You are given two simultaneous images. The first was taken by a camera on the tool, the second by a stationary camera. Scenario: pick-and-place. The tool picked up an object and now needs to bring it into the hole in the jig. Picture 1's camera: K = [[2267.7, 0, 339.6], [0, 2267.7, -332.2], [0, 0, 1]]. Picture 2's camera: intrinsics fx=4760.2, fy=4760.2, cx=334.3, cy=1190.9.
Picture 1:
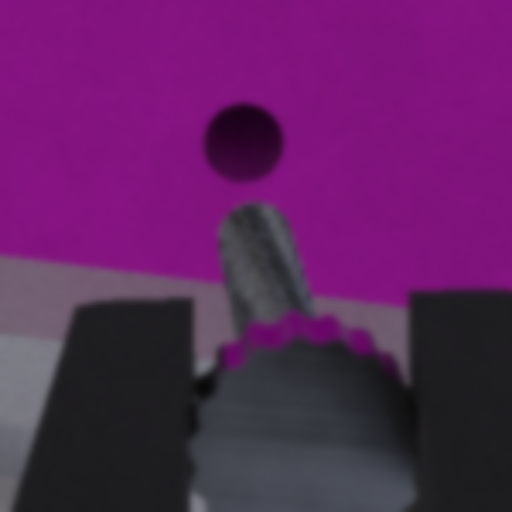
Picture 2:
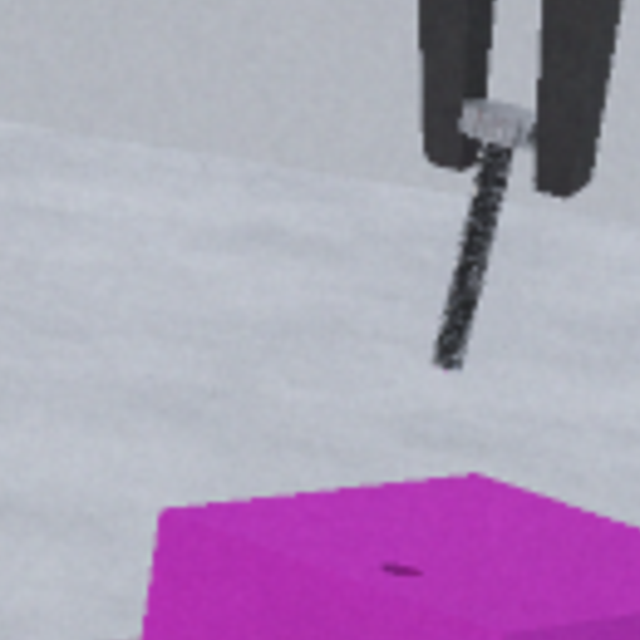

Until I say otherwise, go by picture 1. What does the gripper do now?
Tilt the object's back end 4.4° to the left, pivoting on its leading end. Shift the object 0.7 mm to the left and 1.4 mm toward the bottom of the picture. Then guide it straight in.
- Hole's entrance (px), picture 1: [243, 143]
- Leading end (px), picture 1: [254, 236]
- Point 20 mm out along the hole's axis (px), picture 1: [240, 240]
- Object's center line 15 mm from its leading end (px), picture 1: [277, 332]
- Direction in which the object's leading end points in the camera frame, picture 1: [-0.11, -0.05, 0.99]
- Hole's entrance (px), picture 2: [400, 570]
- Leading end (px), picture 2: [446, 367]
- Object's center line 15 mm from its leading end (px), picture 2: [477, 237]
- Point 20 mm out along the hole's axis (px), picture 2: [428, 398]
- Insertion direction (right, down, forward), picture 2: [-0.16, 0.92, 0.36]
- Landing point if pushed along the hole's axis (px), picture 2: [412, 570]
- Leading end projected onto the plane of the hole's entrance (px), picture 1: [255, 121]
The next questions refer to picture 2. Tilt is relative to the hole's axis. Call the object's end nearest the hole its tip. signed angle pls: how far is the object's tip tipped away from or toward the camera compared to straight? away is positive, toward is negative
+1.7°
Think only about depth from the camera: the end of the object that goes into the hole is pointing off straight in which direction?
Away from the camera
